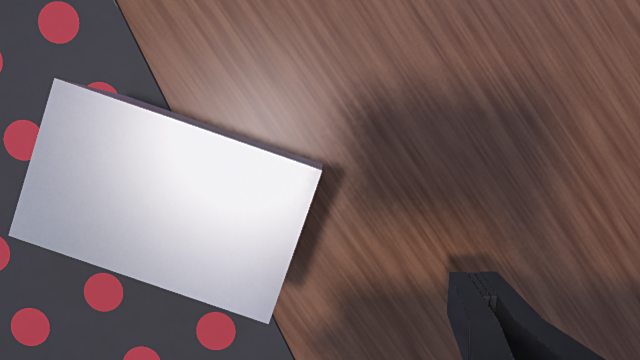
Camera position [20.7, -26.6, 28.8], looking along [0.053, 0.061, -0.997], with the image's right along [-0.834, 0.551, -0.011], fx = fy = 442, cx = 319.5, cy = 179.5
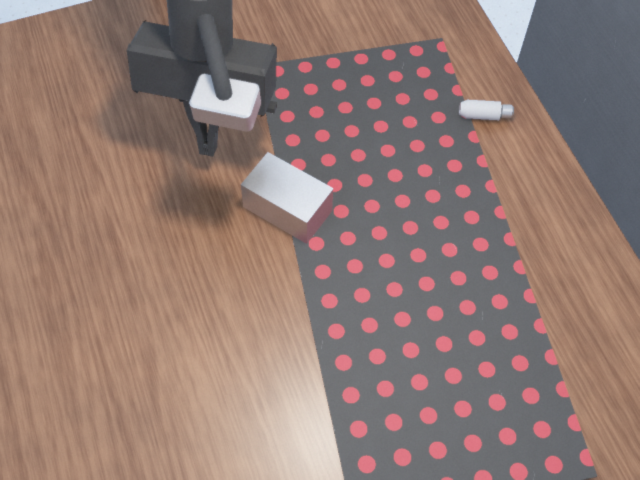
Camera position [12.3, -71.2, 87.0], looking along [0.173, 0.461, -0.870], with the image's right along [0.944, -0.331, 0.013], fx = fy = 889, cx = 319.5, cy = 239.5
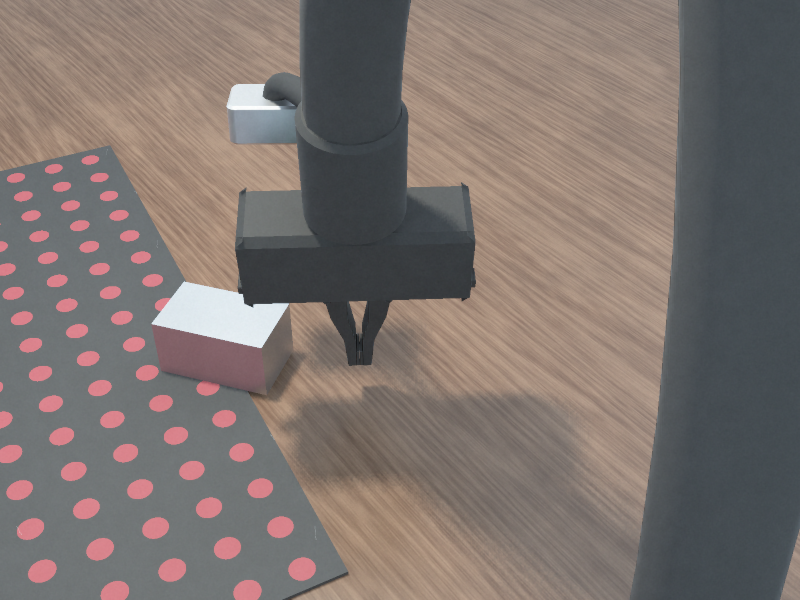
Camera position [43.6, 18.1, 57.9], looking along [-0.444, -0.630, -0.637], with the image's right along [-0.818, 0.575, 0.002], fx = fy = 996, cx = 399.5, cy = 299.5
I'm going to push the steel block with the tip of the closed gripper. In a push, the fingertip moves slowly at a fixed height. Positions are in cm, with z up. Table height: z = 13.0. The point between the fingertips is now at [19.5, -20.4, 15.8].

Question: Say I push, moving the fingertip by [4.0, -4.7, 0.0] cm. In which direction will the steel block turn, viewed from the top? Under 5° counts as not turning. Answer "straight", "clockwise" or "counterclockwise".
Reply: straight

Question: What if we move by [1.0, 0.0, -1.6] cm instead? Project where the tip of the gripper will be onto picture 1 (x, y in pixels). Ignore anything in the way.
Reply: [430, 293]
